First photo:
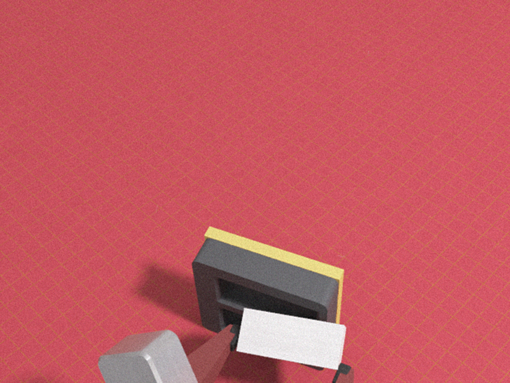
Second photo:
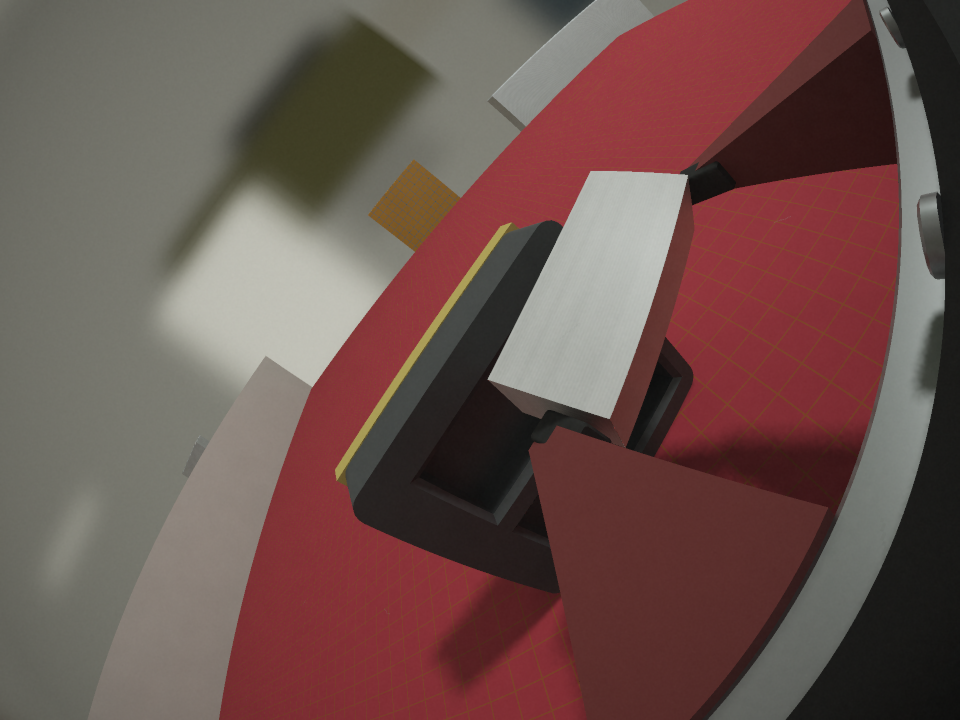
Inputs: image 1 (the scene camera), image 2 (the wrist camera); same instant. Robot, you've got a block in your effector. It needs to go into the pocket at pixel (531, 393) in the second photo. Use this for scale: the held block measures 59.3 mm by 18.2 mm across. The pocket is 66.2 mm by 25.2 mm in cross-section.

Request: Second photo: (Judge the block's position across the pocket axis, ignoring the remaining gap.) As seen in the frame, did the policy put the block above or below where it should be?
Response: Above

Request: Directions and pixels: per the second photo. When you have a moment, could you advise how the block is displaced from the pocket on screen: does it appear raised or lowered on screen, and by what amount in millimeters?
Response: Raised, 27.6 mm

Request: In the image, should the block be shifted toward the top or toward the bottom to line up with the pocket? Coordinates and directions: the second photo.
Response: Toward the bottom

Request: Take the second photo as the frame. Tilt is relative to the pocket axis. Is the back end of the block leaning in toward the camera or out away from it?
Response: away

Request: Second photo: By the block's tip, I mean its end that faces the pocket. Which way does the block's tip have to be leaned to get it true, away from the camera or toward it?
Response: Away

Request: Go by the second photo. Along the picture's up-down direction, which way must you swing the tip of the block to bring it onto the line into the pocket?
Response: Downward
